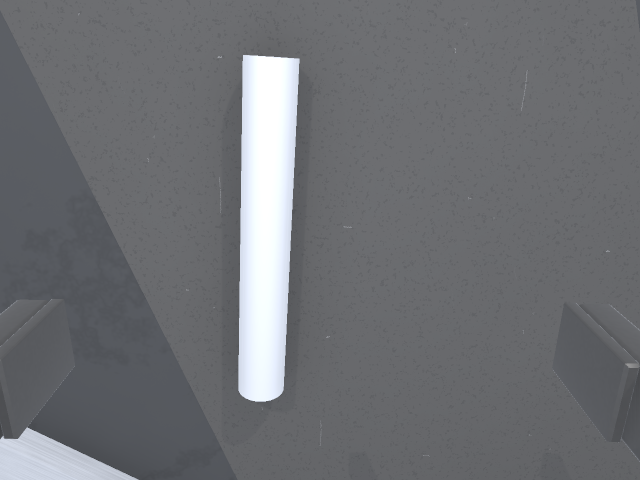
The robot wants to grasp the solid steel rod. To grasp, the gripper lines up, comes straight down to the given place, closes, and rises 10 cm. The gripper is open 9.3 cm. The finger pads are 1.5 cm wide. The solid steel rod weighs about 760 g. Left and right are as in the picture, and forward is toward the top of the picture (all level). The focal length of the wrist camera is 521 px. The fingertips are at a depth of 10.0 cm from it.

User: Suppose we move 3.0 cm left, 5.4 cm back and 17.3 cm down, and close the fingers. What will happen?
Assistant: It's held firmly, and lifts cleanly.

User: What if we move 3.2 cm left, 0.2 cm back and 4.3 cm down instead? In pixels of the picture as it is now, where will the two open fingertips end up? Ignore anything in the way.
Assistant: (24, 260) and (368, 263)

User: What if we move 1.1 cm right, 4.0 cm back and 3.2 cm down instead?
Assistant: (185, 400) and (523, 402)

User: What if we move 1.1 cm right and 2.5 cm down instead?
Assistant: (163, 277) and (556, 280)

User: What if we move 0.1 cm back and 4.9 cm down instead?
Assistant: (149, 248) and (480, 250)

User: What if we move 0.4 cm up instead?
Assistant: (60, 343) and (566, 347)

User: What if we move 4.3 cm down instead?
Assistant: (141, 252) and (487, 255)
